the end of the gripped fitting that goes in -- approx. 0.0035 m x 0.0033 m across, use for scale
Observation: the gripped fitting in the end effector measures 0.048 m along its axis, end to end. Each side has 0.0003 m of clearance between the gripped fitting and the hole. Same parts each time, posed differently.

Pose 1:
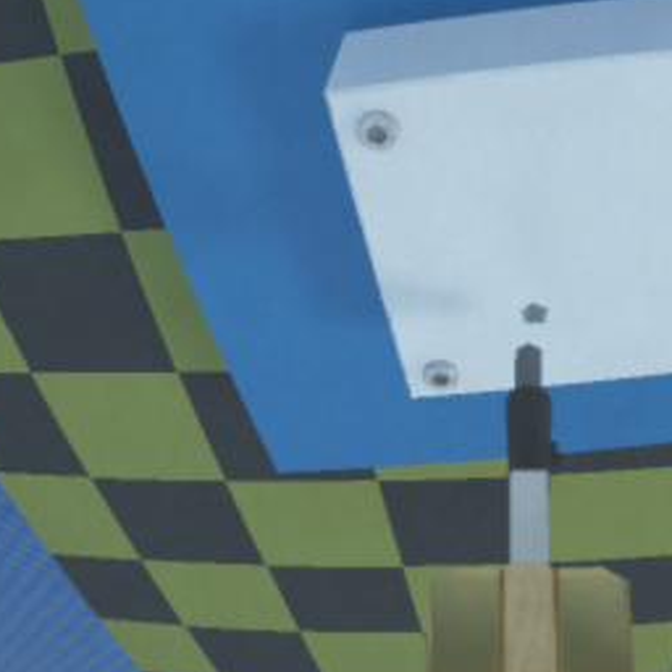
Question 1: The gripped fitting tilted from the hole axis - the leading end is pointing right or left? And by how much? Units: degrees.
Right, 0.6°

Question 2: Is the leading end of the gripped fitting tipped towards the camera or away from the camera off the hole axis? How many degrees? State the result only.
Away, 0.4°
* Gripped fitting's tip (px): x=528, y=352

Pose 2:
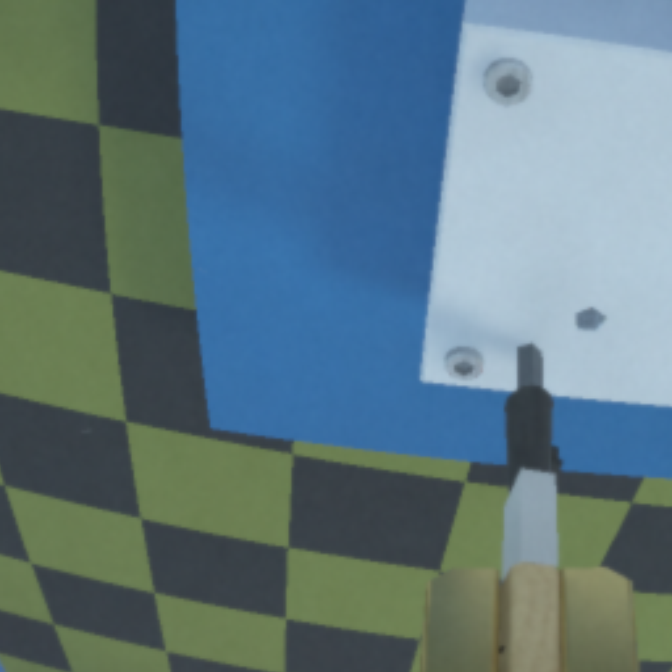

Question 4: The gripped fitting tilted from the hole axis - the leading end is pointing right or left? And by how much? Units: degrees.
0.0°

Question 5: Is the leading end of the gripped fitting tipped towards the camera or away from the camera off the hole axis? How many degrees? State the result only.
0.0°
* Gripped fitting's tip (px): x=528, y=352
